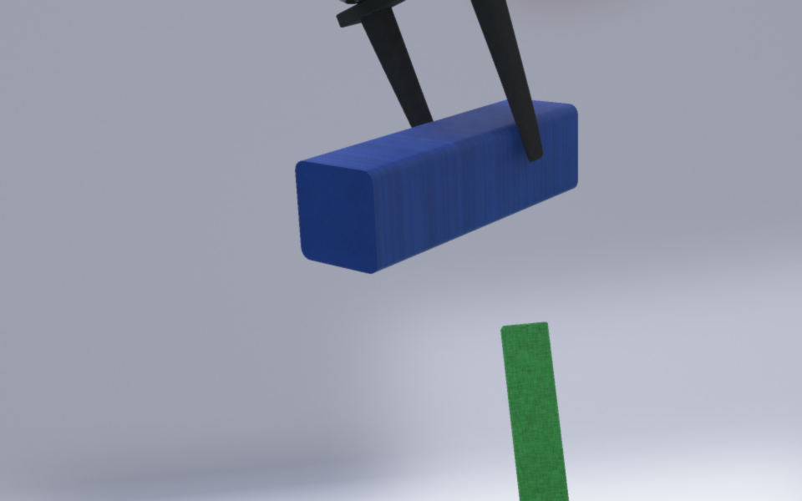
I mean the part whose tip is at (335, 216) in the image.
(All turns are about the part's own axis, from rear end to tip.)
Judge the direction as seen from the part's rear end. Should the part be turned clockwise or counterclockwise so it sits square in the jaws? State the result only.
Clockwise

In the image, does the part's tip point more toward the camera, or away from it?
Toward
